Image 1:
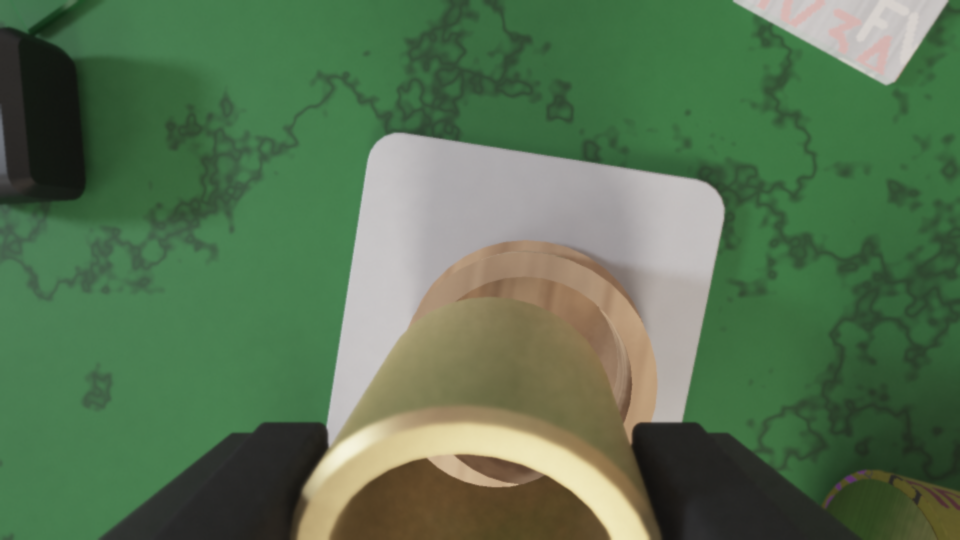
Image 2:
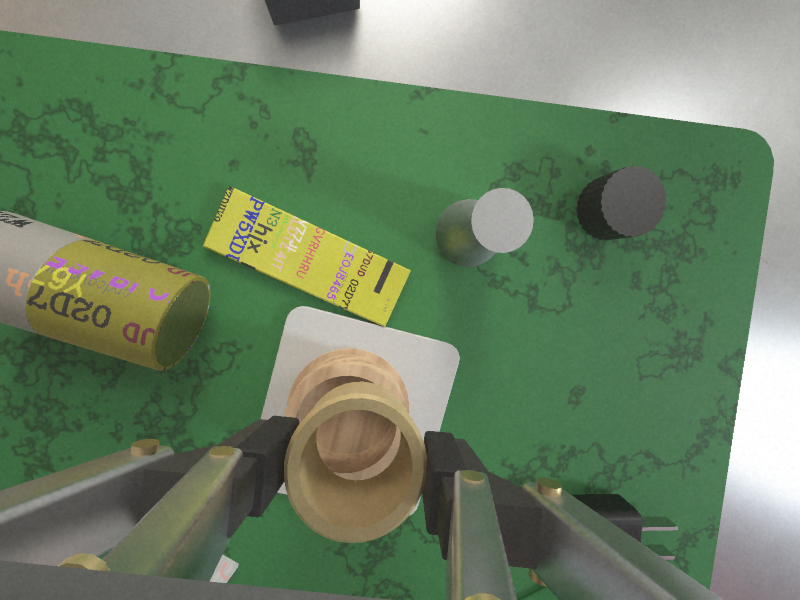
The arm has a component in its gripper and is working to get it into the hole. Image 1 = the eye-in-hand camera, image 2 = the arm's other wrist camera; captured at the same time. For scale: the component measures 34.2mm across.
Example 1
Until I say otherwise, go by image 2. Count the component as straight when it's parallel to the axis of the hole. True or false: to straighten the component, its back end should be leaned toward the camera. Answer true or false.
false

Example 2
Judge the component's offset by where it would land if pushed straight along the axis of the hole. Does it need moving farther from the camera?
Yes.

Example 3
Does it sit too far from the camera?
No.

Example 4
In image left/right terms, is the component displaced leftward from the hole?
No
